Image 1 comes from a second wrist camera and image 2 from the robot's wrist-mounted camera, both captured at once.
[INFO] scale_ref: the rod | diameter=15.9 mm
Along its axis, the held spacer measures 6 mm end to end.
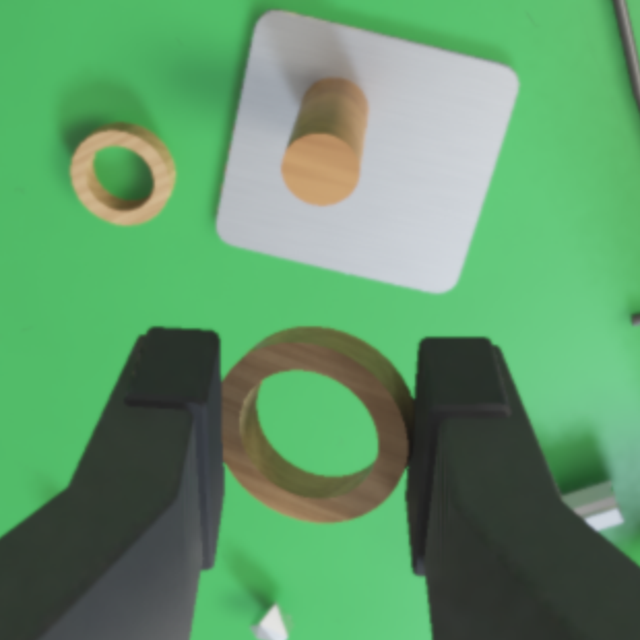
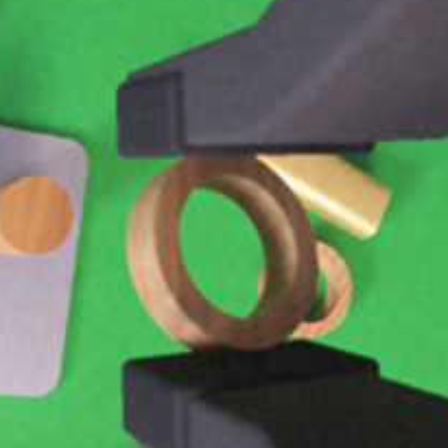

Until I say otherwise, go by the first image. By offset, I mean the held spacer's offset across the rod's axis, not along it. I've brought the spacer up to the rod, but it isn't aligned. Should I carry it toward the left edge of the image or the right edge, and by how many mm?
The left edge, 7.5 mm

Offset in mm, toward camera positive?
2.7 mm

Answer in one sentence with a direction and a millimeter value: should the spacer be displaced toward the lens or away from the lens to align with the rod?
It should be displaced 2.7 mm away from the lens.

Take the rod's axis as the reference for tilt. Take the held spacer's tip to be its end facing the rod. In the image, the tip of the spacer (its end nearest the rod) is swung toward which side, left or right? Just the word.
right

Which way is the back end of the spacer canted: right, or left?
It's canted left.

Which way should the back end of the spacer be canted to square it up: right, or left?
It should be canted right.

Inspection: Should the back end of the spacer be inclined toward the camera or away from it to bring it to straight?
The back end should be inclined 11° away from the camera.

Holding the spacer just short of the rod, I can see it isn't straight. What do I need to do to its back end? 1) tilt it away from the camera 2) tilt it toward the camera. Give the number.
1
